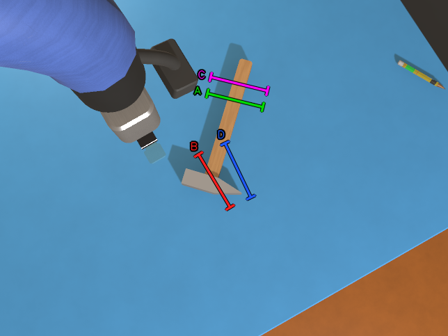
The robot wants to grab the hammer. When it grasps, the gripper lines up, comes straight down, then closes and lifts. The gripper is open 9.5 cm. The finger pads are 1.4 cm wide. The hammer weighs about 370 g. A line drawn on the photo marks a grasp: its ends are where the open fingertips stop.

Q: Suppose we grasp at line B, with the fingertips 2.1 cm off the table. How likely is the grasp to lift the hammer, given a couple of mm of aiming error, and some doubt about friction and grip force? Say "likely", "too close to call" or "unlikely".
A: likely
